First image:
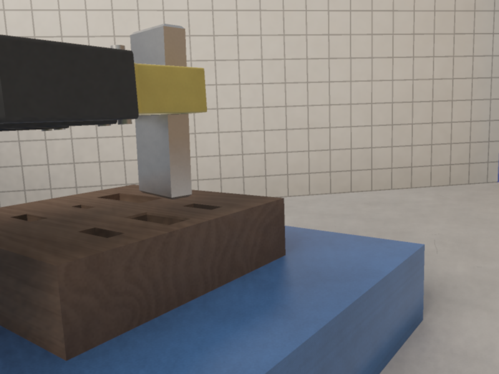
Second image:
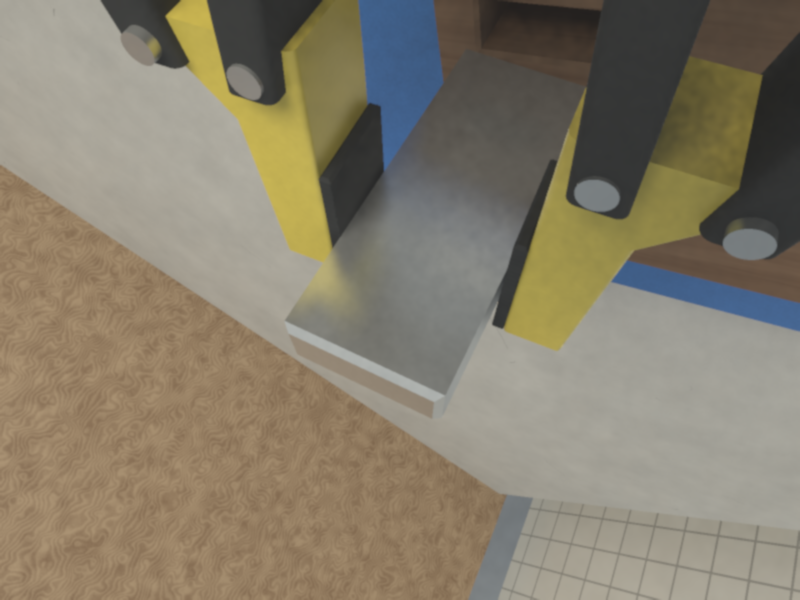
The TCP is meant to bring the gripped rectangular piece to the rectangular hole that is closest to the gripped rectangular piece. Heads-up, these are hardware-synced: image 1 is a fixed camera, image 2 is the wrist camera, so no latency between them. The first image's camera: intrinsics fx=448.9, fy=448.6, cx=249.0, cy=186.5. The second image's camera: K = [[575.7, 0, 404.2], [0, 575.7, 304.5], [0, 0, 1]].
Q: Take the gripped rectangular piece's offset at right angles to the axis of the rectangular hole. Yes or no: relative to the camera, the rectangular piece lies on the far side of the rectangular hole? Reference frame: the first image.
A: Yes
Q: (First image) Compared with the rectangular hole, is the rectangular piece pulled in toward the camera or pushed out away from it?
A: Pushed out
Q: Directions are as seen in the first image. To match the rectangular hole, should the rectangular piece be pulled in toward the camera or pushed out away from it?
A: Pulled in
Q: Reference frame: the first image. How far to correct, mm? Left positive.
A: 4.0 mm
